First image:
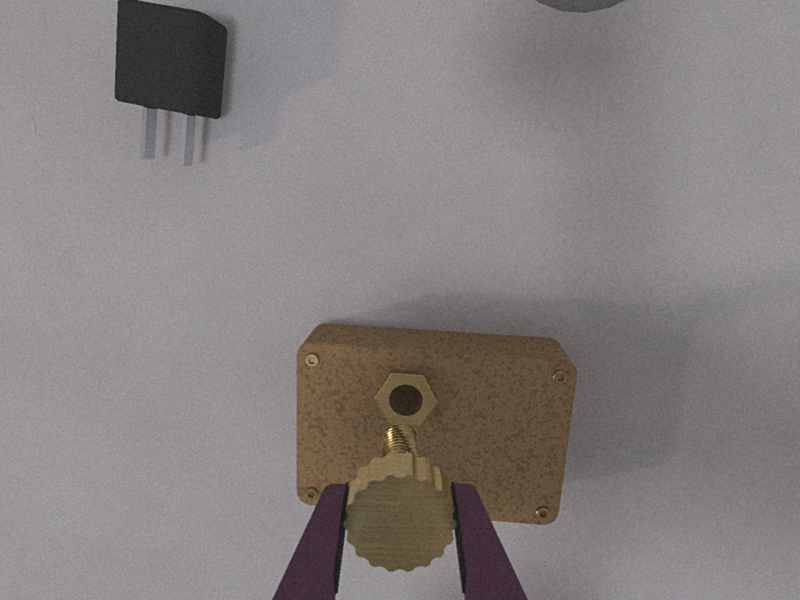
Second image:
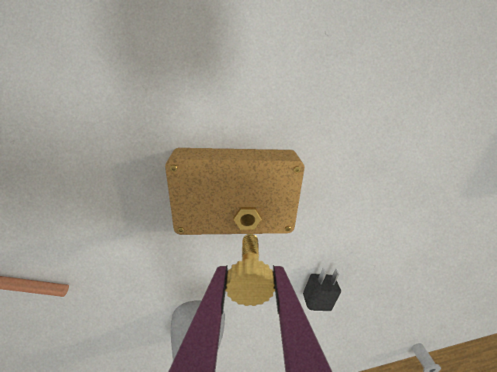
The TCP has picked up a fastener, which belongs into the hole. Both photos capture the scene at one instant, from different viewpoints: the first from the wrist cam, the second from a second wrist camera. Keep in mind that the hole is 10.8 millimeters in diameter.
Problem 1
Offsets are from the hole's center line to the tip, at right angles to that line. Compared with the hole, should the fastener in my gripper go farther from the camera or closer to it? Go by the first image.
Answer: It should go closer to the camera.
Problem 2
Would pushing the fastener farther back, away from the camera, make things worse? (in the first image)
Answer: Yes
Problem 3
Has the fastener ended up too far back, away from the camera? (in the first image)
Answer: Yes
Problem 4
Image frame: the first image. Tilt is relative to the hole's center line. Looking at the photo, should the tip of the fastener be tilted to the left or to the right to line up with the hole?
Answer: To the right.
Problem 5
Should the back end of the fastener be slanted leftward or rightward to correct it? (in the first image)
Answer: It should be slanted leftward.
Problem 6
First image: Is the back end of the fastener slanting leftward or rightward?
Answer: It slants rightward.
